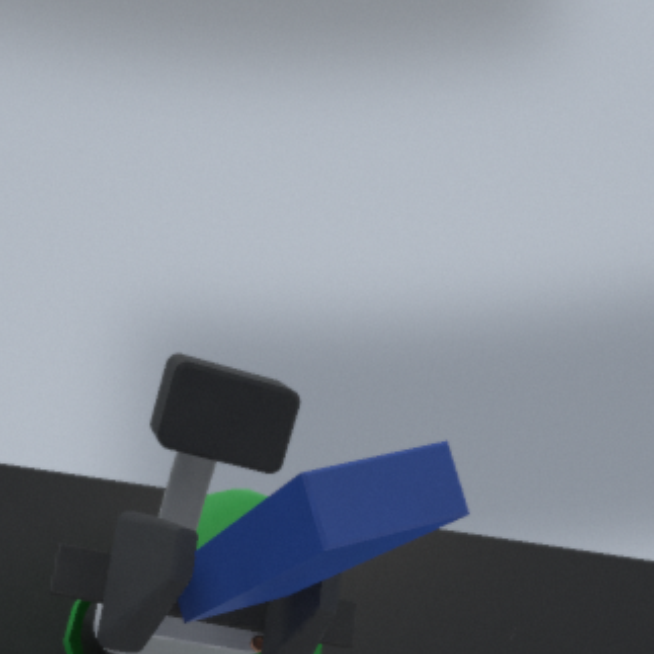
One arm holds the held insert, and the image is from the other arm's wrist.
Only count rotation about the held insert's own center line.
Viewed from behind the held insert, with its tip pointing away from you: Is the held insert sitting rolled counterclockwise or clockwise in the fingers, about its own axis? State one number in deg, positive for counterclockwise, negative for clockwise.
-25
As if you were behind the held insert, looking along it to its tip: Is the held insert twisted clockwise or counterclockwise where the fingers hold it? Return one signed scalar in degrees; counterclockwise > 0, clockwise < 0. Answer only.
-25
